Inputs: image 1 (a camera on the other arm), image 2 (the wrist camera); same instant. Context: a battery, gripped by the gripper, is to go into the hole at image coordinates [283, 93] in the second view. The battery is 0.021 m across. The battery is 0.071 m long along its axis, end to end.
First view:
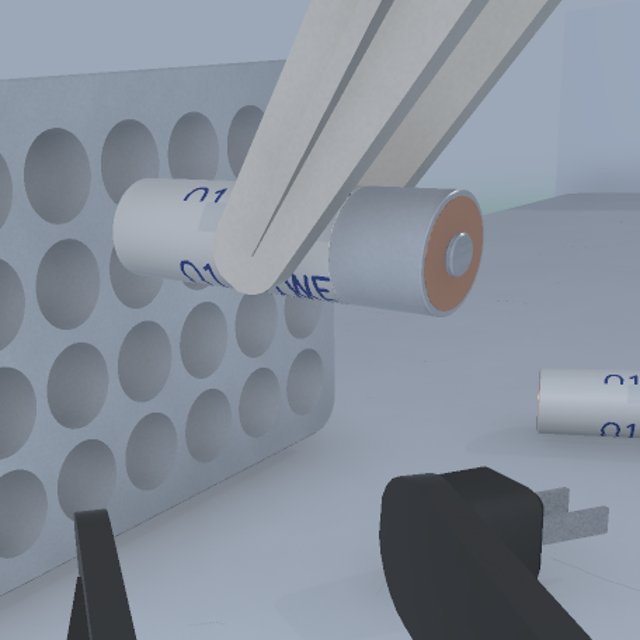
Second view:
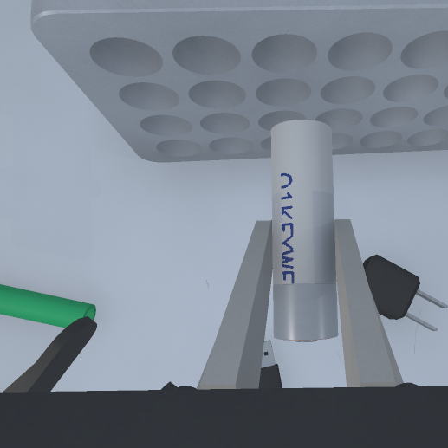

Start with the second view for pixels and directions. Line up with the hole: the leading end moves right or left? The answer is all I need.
Left

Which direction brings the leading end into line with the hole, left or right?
Left

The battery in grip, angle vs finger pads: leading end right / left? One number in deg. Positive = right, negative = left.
-1

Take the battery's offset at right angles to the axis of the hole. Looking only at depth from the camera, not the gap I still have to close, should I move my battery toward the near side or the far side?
Toward the far side.

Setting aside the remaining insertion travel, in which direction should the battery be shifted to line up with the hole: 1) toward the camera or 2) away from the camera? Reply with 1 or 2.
2

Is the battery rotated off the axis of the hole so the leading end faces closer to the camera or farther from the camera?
Closer

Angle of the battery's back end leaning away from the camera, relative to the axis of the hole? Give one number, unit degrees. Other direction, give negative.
3

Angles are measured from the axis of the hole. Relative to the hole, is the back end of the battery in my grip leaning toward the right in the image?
No

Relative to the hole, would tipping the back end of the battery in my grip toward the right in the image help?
Yes
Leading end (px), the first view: (145, 227)
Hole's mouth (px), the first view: (68, 284)
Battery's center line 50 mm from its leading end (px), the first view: (347, 245)
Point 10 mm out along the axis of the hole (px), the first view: (99, 286)
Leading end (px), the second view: (301, 130)
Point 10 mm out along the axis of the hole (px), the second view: (285, 117)
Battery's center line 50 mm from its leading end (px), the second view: (304, 275)
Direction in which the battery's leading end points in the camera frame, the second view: [-0.02, -0.99, 0.13]
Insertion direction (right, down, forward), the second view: [-0.08, -0.98, 0.18]
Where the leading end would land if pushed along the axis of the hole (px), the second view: (297, 74)
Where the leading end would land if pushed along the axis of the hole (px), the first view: (77, 227)

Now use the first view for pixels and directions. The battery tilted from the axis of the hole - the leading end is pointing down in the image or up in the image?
Up

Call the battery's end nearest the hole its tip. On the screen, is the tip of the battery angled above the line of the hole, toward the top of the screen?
Yes
